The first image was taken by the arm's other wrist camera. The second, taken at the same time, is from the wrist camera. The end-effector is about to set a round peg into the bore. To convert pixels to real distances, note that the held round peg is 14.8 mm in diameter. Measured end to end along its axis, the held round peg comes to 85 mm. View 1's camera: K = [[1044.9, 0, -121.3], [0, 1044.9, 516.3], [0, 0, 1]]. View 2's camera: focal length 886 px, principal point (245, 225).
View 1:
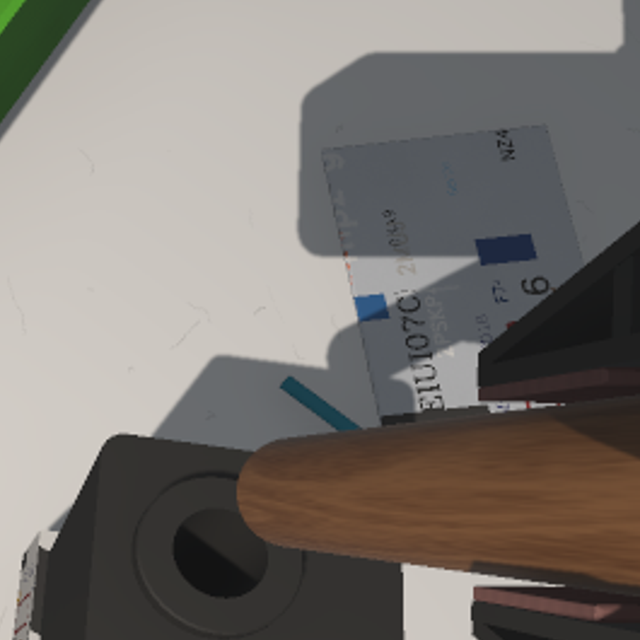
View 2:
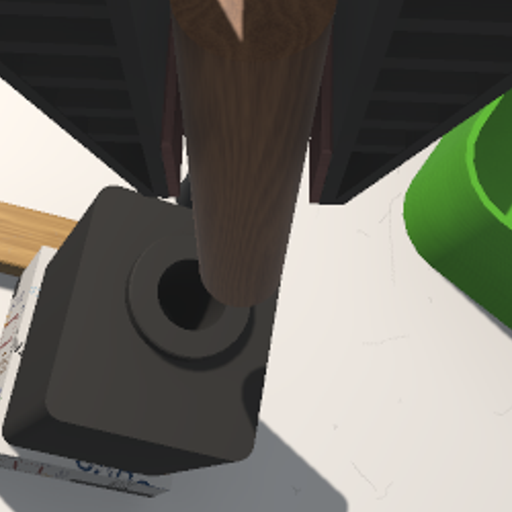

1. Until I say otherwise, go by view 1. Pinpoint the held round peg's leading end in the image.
(291, 492)

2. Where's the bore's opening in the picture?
(220, 552)

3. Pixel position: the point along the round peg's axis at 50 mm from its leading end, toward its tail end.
(521, 494)

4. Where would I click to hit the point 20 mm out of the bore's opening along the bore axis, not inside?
(264, 508)

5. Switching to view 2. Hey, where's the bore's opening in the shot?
(192, 294)

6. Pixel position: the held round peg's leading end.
(241, 267)

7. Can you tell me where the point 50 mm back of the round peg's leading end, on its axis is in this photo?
(246, 152)

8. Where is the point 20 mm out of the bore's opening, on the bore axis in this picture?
(228, 269)

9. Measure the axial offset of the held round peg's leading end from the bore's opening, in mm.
26.6 mm

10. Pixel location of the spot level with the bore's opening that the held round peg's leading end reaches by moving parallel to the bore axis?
(192, 300)

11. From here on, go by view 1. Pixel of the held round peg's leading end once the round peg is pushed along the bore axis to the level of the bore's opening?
(228, 553)

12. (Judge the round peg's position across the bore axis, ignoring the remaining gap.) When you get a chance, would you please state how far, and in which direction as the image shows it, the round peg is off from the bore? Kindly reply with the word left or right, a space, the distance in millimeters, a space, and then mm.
right 1.3 mm

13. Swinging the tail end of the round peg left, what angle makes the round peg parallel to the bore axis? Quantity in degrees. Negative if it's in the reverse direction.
0

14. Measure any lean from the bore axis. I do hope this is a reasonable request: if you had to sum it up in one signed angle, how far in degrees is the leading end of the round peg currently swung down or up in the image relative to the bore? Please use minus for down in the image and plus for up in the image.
+22°

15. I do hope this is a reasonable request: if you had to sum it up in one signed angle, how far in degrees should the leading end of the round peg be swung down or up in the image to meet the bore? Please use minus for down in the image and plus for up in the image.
-22°
